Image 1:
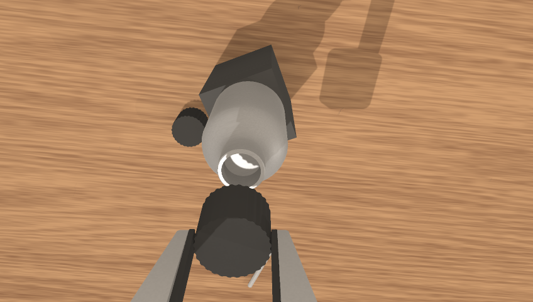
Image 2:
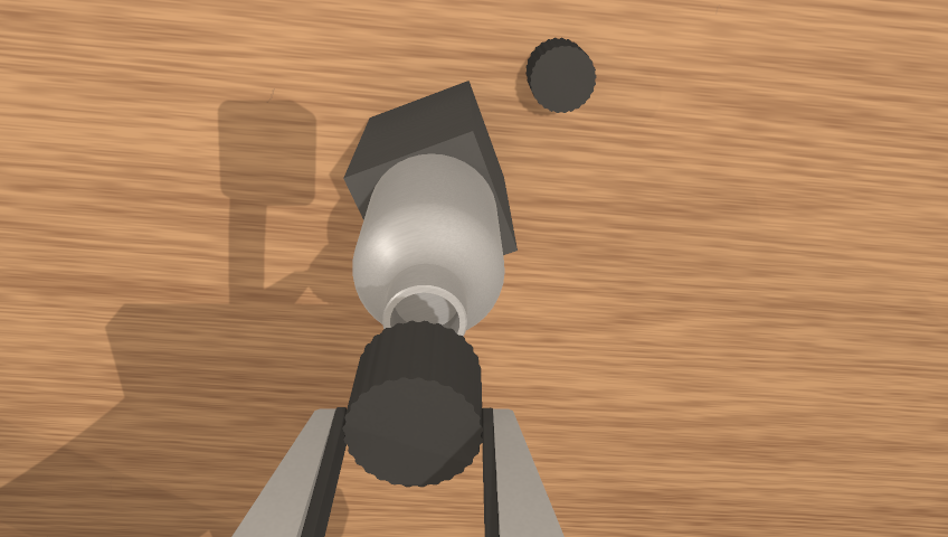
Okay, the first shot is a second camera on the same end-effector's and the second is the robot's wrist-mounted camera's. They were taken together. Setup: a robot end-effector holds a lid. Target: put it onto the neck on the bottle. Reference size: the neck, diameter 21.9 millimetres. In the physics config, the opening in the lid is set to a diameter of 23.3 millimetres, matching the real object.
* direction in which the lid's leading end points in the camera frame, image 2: [-0.02, -0.45, 0.89]
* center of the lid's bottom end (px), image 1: (236, 213)
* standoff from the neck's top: 27.3 mm
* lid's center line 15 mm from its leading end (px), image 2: (415, 417)
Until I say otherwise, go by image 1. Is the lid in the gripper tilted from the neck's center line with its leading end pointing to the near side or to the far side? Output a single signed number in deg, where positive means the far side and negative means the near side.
-0.8
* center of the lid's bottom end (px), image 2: (419, 373)
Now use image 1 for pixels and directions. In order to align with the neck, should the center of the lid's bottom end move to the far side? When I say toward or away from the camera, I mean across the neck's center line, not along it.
no
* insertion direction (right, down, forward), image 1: [0.00, -0.44, 0.90]
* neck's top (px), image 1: (241, 171)
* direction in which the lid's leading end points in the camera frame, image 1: [-0.02, -0.45, 0.89]
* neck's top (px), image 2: (424, 323)
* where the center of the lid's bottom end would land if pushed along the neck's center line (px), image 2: (425, 309)
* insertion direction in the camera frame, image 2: [-0.03, -0.47, 0.88]
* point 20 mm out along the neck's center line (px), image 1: (237, 194)
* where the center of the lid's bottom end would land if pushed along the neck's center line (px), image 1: (241, 179)
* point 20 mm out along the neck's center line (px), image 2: (421, 368)
